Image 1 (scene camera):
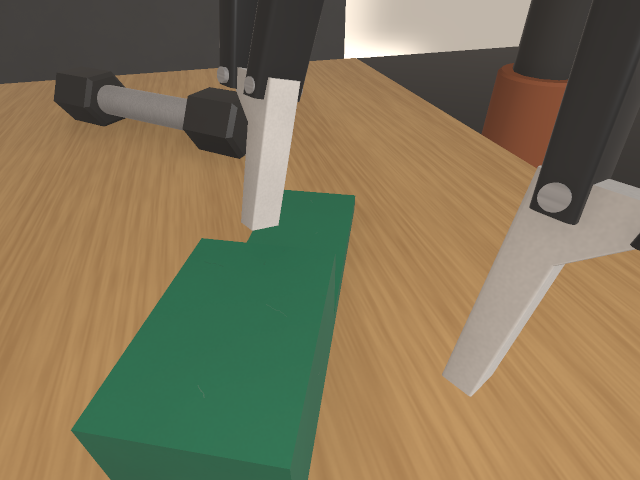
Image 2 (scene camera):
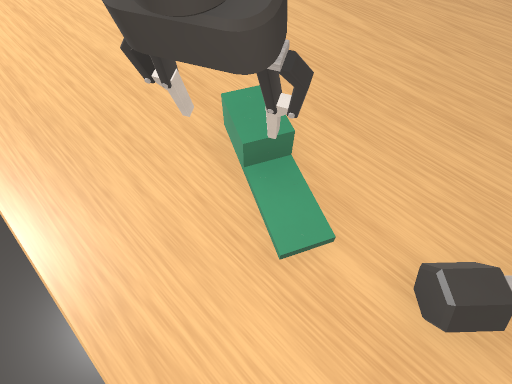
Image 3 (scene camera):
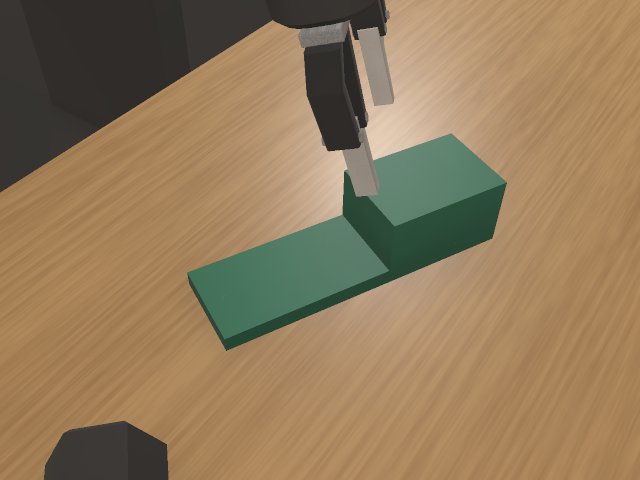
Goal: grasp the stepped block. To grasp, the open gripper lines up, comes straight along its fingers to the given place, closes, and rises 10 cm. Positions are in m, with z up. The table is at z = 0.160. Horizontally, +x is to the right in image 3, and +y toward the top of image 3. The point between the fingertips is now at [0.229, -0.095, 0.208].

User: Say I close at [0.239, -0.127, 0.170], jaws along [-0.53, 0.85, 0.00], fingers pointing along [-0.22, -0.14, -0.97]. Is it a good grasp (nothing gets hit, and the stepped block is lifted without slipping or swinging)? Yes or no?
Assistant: Yes
